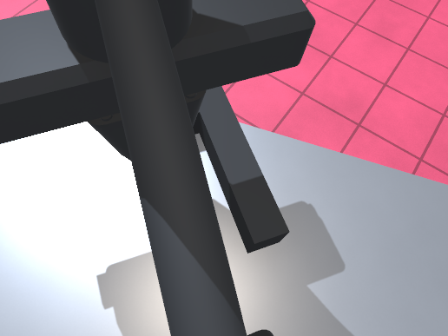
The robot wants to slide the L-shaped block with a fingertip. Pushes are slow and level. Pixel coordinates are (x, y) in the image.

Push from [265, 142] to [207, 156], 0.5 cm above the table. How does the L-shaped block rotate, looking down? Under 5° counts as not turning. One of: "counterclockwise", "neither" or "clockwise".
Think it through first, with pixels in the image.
In the image, it goes mostly left.
The center of mass is at [211, 149]. Projected to the push's height, it's at [211, 155].
The push's line passes through the center of mass.
Pushing left, through the center of mass, slides it with almost no turn.
Answer: neither
